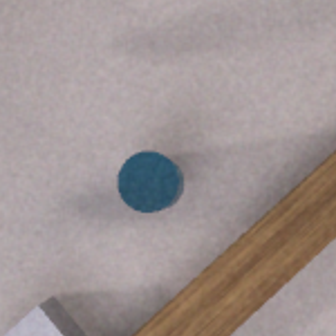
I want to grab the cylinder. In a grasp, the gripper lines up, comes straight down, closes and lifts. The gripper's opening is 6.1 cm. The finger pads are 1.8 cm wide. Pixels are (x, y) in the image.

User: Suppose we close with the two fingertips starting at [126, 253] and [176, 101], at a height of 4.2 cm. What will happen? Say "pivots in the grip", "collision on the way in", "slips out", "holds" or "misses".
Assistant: holds
